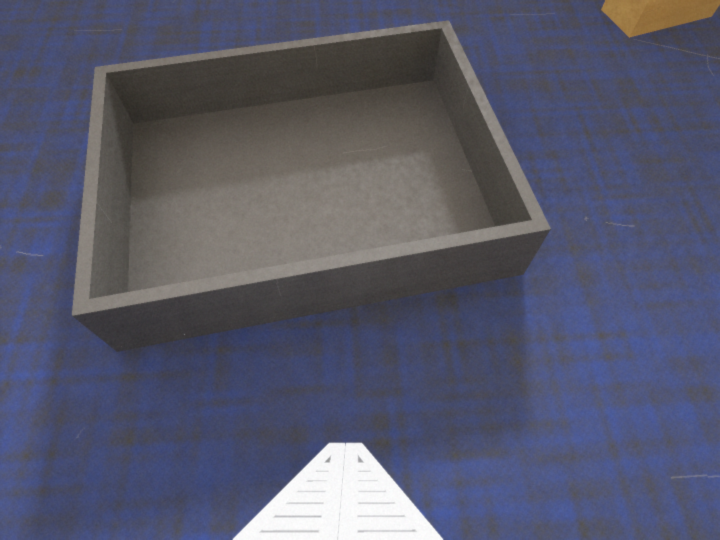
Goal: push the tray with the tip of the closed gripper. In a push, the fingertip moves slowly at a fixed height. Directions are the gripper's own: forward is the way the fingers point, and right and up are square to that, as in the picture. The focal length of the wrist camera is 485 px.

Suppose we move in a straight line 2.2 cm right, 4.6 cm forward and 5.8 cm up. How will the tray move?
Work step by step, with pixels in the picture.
The push goes from [345, 459] to [414, 218].
In the picture, it goes mostly up.
The center of mass is at [303, 176].
The push's line passes right of the center of mass.
Pushing up, right of the center of mass, turns it counterclockwise.
Answer: It slides, and turns counterclockwise by about 20° (seen from above).

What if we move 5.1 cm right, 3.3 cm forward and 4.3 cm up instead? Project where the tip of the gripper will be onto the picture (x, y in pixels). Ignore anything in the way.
[514, 271]

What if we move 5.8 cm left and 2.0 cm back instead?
[68, 510]
